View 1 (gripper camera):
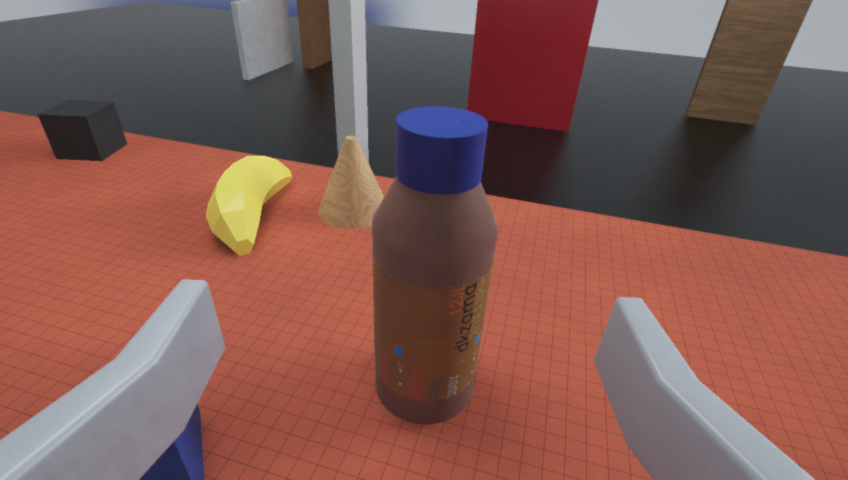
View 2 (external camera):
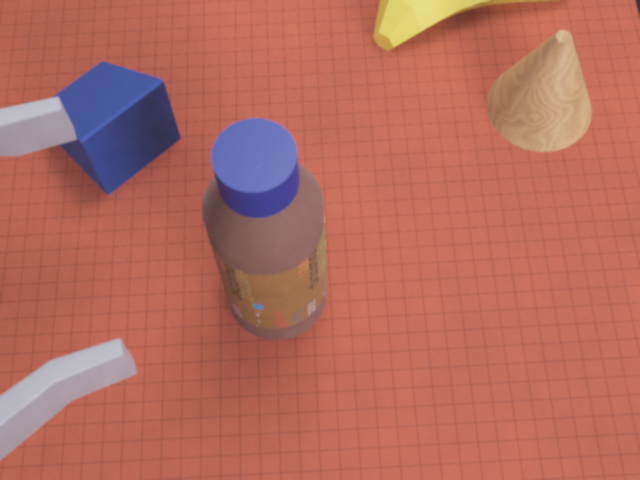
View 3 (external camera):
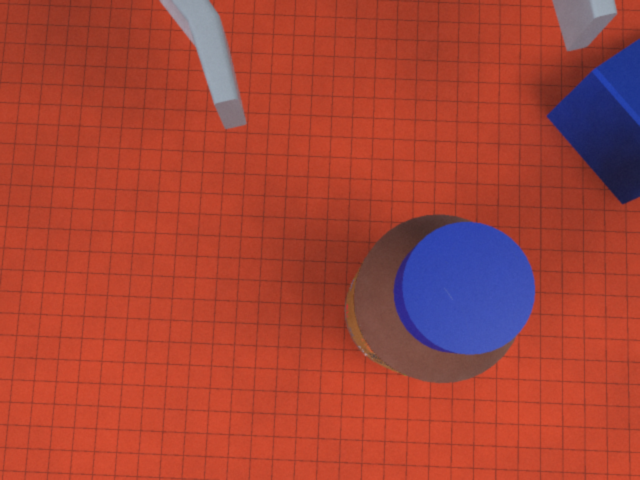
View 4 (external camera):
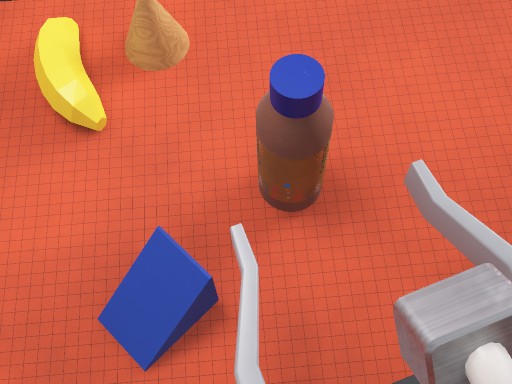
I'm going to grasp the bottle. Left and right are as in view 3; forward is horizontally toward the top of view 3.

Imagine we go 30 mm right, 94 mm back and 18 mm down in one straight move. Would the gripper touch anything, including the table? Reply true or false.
false
